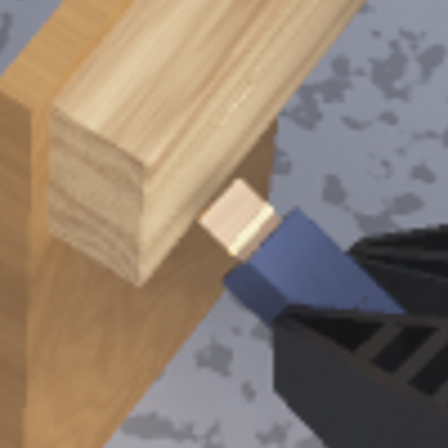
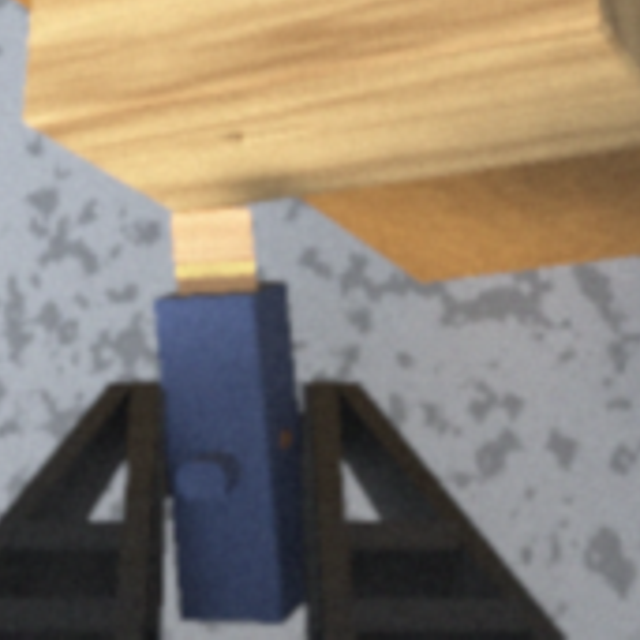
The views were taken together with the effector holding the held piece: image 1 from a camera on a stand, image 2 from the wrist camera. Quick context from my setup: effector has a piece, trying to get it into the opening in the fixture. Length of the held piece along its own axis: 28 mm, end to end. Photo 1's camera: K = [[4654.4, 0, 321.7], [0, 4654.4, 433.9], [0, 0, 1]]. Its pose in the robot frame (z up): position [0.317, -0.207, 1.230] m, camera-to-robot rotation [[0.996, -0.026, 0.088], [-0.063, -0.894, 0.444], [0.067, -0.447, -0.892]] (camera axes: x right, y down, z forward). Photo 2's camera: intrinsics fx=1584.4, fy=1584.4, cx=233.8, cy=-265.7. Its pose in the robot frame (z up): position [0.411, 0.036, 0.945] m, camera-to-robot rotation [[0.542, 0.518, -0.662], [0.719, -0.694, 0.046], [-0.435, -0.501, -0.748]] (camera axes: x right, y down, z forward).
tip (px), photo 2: [213, 210]
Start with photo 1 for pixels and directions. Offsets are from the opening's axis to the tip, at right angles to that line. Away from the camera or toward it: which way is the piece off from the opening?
away
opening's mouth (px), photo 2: [269, 133]
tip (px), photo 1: [216, 201]
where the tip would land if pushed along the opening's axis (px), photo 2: [214, 172]
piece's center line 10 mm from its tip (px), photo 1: [288, 273]
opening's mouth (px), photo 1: [237, 99]
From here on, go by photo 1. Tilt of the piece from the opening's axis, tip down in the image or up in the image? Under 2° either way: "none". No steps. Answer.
up
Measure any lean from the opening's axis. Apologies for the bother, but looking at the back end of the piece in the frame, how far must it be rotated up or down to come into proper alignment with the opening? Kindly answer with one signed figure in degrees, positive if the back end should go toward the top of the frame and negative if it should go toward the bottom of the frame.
+13.3°
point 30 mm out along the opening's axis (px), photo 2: [275, 594]
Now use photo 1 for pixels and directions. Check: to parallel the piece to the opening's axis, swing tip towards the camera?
no
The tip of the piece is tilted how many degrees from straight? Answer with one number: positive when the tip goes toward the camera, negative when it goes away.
+17.6°
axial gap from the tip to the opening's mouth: 2.9 mm
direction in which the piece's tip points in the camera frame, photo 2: [-0.10, -0.97, 0.22]
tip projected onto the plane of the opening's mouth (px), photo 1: [191, 186]
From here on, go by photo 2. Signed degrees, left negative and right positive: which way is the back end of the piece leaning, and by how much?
+5.4°
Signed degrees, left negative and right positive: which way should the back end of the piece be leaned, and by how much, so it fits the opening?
-5.4°
